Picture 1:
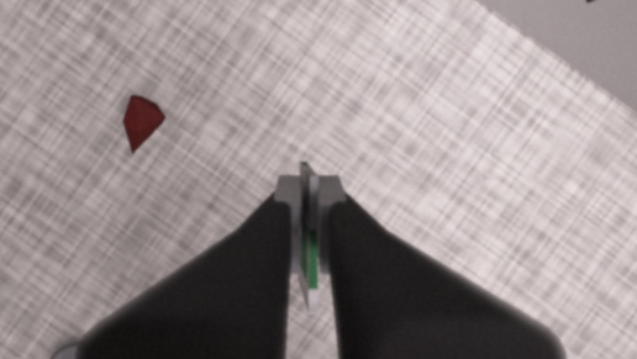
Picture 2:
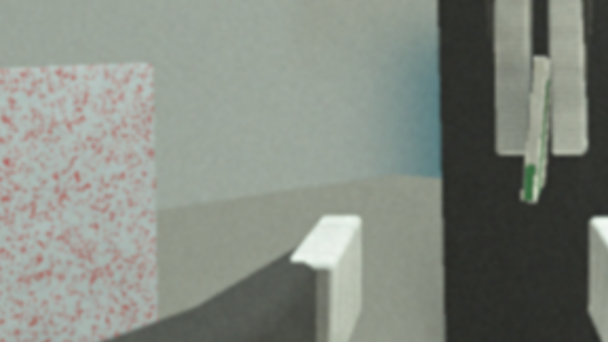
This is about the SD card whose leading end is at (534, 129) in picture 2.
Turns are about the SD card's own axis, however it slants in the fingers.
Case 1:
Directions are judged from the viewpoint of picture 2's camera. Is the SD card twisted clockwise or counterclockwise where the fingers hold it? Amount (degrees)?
6 degrees clockwise
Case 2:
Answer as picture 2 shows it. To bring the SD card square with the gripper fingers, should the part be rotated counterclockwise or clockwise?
Counterclockwise
